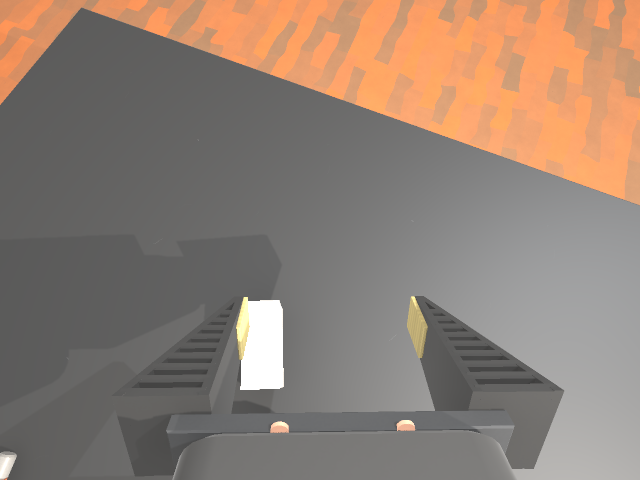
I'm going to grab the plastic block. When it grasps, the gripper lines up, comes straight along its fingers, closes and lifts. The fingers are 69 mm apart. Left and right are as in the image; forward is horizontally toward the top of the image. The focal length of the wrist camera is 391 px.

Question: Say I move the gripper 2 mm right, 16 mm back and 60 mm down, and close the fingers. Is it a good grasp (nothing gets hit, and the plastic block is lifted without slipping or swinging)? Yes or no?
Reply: No
